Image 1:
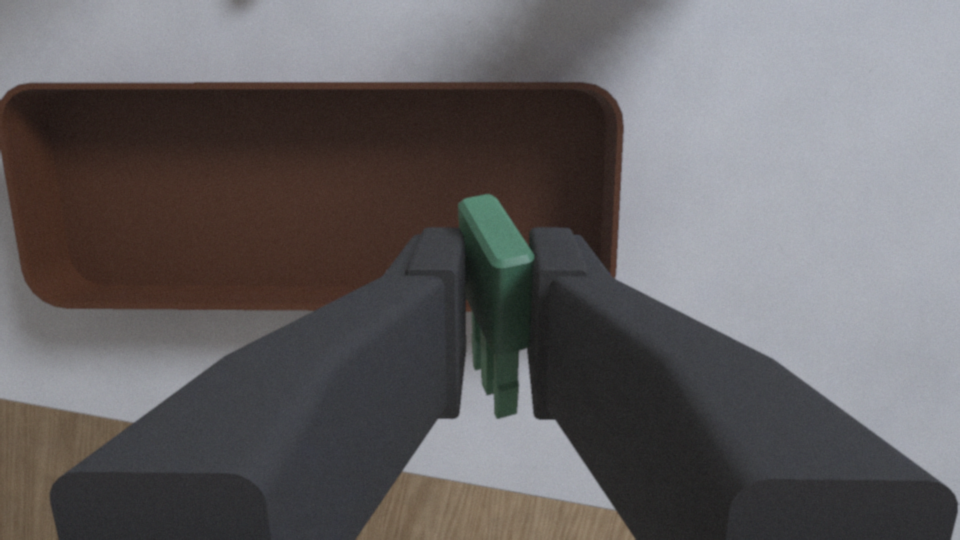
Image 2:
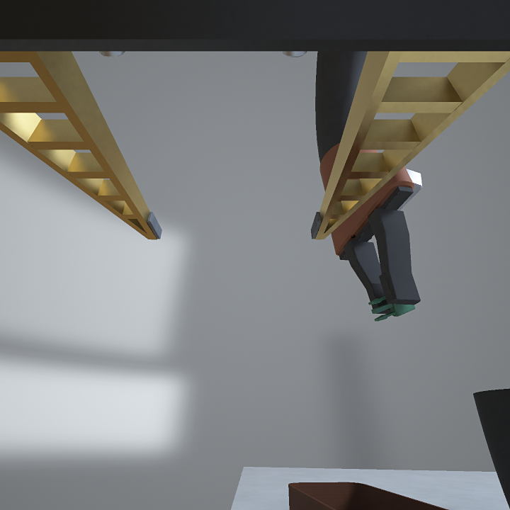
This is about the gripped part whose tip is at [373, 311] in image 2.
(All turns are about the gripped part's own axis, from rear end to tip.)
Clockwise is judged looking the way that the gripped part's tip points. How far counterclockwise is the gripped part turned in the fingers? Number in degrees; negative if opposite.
19.6
